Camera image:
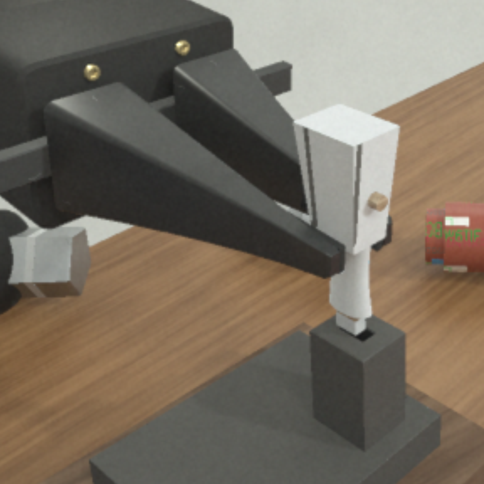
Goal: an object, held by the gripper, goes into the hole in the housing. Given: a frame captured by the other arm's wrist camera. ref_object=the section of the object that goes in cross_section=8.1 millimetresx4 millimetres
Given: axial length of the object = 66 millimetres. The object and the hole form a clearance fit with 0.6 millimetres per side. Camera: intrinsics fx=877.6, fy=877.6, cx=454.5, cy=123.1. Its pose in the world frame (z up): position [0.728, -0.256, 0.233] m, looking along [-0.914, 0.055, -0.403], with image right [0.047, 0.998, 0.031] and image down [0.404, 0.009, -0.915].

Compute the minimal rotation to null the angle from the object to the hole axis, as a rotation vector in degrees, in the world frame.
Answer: [0, 0, 0]

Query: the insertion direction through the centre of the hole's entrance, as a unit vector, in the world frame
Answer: [0.00, 0.00, -1.00]

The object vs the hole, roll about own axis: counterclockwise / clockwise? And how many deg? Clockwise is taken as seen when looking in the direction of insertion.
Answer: 0 degrees

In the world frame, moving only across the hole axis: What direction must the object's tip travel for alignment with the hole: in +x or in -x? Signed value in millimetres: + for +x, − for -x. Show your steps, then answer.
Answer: Move right ≈ 2.1 mm, along [-0.07, 1.00, 0.00]
Move away from the camera ≈ -0.3 mm, along [-1.00, -0.07, 0.00]
x: 2.1 × -0.07 + -0.3 × -1.0 = 0.2 mm
Final answer: 0.2

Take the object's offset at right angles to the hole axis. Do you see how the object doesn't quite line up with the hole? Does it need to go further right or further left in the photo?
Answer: It needs to go further right.

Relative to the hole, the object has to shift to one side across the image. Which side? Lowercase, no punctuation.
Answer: right

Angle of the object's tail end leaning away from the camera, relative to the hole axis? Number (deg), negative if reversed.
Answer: 0
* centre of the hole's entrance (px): x=357, y=330
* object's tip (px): x=350, y=327
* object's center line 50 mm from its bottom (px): x=347, y=177
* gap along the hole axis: 1.2 mm
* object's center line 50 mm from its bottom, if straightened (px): x=347, y=177
